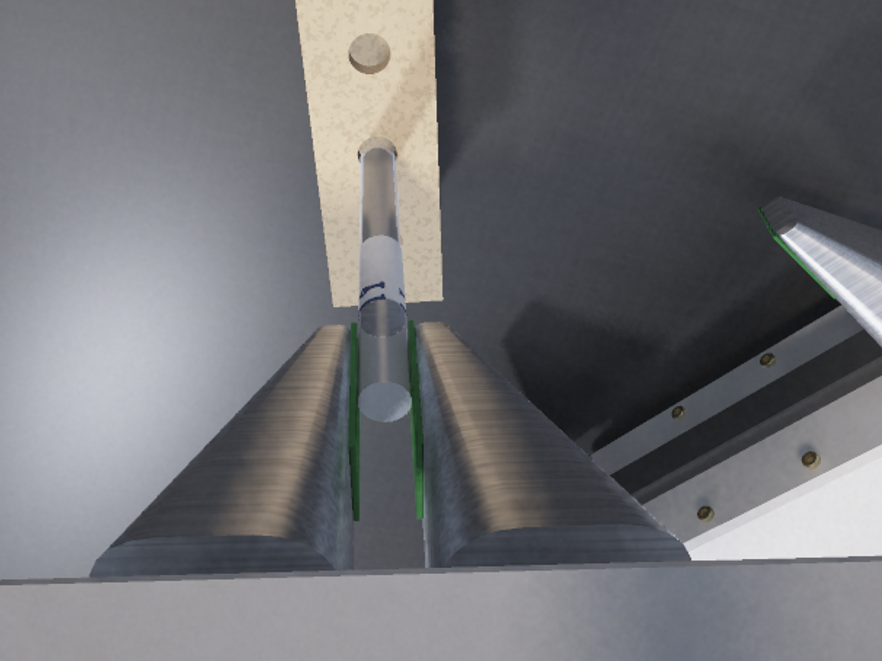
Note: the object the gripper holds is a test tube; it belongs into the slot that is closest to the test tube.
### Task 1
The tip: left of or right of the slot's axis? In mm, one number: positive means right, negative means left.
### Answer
0.1

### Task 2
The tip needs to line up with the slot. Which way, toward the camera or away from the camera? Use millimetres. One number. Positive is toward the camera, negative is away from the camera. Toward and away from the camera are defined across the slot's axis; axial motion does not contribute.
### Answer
0.9

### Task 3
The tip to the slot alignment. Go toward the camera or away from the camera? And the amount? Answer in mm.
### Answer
toward, 0.9 mm
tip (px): (377, 158)
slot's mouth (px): (377, 154)
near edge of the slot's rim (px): (376, 136)
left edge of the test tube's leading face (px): (361, 158)
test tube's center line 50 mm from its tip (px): (381, 285)
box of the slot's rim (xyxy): [357, 136, 397, 171]
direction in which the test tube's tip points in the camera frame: [-0.01, -0.53, 0.85]

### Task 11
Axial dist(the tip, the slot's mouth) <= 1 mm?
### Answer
yes
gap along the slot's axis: 0.1 mm
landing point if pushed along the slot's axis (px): (377, 157)
